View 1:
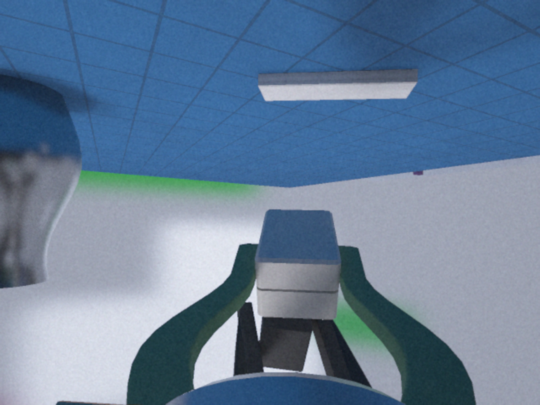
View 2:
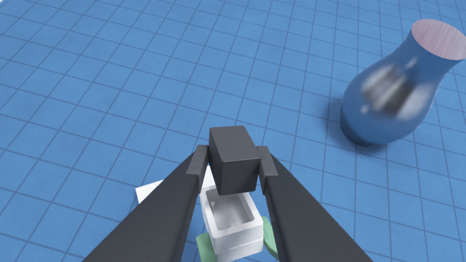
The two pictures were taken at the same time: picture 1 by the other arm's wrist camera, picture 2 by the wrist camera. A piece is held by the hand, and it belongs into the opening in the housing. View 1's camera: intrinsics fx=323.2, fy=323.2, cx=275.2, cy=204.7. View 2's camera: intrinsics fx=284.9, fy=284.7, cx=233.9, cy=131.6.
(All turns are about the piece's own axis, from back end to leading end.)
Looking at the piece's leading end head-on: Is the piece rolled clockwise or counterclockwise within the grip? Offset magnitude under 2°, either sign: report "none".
clockwise

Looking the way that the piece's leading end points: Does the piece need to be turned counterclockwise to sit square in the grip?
no

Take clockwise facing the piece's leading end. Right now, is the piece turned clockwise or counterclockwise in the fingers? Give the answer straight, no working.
clockwise

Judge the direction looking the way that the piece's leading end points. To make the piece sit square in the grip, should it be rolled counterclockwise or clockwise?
clockwise

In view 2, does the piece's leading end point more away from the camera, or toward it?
away
